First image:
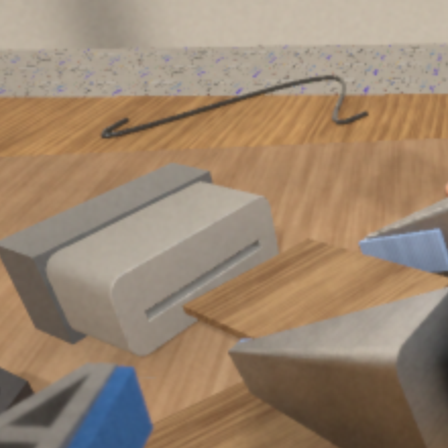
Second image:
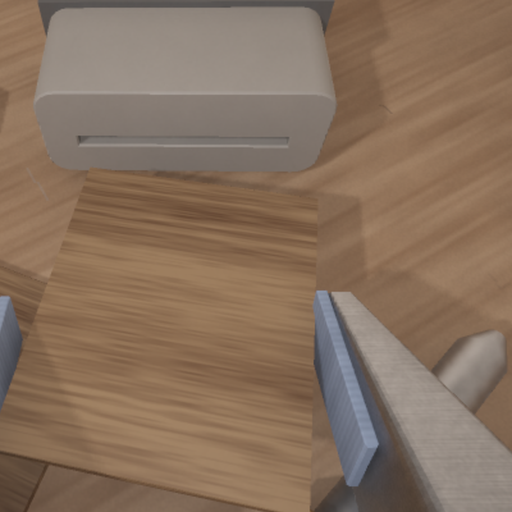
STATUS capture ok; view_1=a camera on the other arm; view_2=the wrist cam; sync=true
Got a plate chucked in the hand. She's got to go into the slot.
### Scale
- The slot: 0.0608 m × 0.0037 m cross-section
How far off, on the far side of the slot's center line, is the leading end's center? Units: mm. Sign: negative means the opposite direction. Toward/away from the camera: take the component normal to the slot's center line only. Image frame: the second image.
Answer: -4
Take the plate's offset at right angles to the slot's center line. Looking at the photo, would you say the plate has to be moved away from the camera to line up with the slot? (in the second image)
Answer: Yes
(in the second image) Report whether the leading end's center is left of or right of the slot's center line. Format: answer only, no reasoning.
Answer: right
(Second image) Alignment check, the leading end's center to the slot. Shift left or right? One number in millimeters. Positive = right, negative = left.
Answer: -5
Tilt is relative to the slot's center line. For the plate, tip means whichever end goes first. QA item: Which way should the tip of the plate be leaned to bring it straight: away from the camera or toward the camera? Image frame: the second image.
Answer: The tip should be leaned 6° toward the camera.
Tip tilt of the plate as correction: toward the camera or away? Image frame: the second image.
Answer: As correction, the tip should be tilted 6° toward the camera.
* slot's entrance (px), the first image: (208, 276)
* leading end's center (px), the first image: (250, 273)
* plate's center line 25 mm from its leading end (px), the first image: (294, 288)
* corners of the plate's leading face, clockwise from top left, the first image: (181, 305), (308, 238), (309, 245), (184, 313)
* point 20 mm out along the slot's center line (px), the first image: (247, 289)
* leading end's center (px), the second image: (200, 185)
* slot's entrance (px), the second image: (182, 141)
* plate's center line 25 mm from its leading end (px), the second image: (185, 264)
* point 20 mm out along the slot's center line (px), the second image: (182, 199)
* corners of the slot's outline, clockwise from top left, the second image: (77, 136), (289, 138), (287, 146), (79, 145)
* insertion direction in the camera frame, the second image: [0.03, -0.86, 0.51]
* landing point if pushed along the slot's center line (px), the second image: (199, 132)
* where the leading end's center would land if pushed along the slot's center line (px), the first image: (214, 262)
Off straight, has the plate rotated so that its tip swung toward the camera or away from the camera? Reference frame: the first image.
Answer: Away from the camera
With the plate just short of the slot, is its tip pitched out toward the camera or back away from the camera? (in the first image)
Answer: Back away from the camera
